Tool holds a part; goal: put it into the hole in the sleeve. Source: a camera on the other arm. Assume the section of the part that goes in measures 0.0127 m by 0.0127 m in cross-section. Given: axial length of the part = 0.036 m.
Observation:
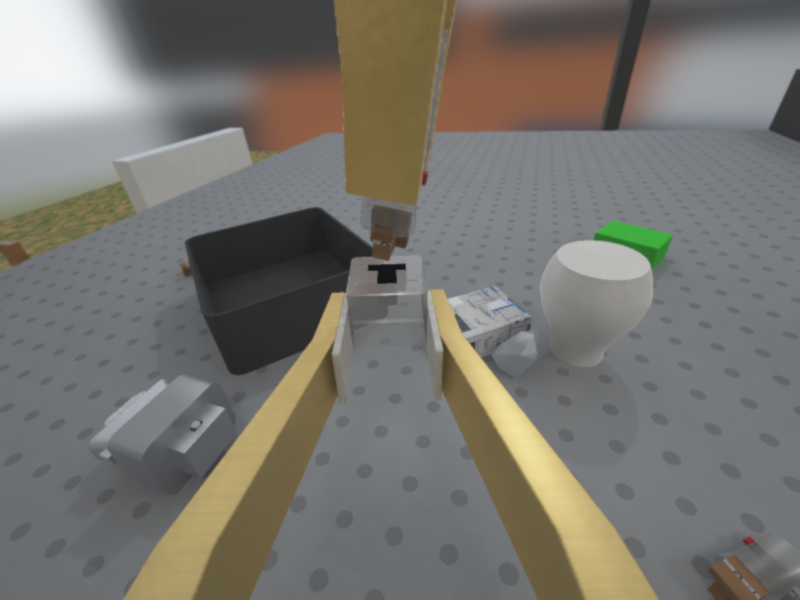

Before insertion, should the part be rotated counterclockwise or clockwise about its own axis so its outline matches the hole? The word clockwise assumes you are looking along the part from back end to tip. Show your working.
Across its tip, its midline runs from x=368, y=245 to x=403, y=253
Matched to the hole, that would run from x=367, y=248 to x=403, y=250
So it's rolled about 15° clockwise
Final answer: counterclockwise
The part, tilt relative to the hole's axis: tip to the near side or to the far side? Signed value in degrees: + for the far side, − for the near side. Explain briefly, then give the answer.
Tip at x=385, y=249
10 mm back along its center line: x=387, y=223
If it were straight, that would be at x=384, y=220
The difference has a component of 2.0 px to the near side
At about 1.21 px/mm, that's 2.0 / 1.21 = 1.7 mm
Its back end leans asin(1.7 / 10) = 10° that way, so its tip points to the far side
Final answer: 10
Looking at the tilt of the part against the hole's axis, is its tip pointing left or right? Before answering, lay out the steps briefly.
Tip at x=385, y=249
10 mm back along its center line: x=387, y=223
If it were straight, that would be at x=384, y=220
The difference has a component of 3.4 px right
At about 3.15 px/mm, that's 3.4 / 3.15 = 1.1 mm
Its back end leans asin(1.1 / 10) = 6° that way, so its tip points left
Final answer: left
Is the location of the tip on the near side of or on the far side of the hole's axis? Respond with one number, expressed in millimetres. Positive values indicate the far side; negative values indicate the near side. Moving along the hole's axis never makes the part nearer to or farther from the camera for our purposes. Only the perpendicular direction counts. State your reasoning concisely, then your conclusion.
Tip at x=385, y=249, hole at x=386, y=273
Gap along the axis ≈ 10.4 mm
Pushed straight in, it lands at x=387, y=276
Its miss has a component of 2.8 px to the near side
Scale that way ≈ 1.43 px/mm
Offset = 2.8 / 1.43 = 2.0 mm
Final answer: -2.0
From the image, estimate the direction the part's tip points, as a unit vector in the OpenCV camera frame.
[-0.09, 0.72, 0.68]
